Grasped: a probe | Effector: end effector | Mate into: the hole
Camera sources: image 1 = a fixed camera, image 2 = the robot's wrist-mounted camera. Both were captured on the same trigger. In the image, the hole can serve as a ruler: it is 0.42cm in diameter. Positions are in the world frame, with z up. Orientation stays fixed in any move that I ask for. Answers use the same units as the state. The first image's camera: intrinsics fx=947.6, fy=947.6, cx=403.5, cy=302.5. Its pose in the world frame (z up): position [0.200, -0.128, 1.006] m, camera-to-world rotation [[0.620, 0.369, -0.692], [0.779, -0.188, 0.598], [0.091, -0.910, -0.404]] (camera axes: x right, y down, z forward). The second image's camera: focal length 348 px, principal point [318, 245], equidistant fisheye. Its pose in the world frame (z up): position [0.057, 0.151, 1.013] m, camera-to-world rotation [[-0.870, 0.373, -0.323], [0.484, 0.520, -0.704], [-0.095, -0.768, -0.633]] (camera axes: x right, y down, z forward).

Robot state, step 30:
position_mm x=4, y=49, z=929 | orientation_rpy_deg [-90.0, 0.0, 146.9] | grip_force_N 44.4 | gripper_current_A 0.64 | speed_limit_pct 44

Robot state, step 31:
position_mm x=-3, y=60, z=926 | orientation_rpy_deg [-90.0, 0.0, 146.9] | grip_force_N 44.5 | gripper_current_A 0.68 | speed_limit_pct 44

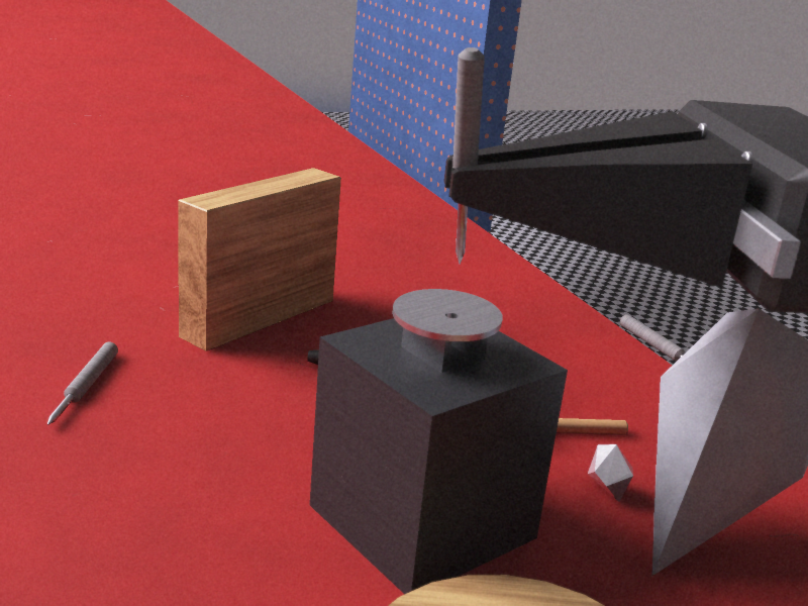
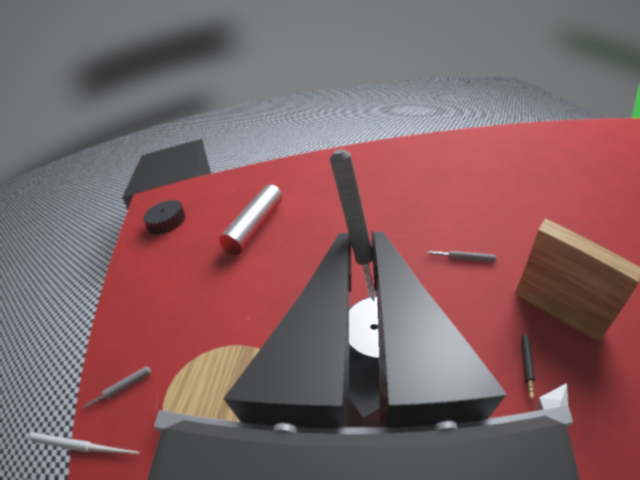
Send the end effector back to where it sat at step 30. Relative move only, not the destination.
x=7, y=-11, z=3
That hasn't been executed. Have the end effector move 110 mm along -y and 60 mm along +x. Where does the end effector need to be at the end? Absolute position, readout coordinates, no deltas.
x=57, y=-50, z=926
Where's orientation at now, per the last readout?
[-90.0, 0.0, 146.9]
